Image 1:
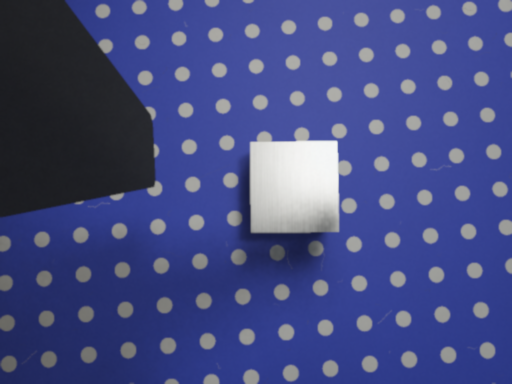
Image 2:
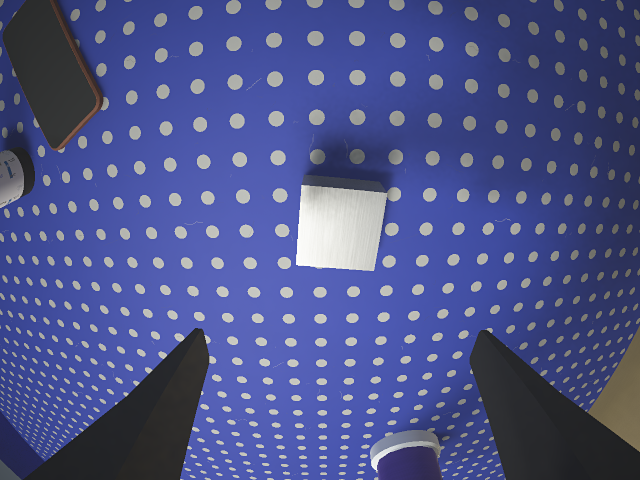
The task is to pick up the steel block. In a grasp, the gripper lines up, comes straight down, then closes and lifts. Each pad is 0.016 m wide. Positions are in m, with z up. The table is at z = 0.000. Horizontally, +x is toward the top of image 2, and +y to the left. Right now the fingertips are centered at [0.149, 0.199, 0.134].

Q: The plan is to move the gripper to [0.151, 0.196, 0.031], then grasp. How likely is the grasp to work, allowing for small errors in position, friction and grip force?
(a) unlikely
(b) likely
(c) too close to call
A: a

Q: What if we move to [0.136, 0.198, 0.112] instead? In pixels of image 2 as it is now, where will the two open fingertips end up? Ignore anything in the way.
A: [227, 333] and [452, 335]

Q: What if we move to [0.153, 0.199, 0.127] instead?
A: [209, 326] and [470, 328]
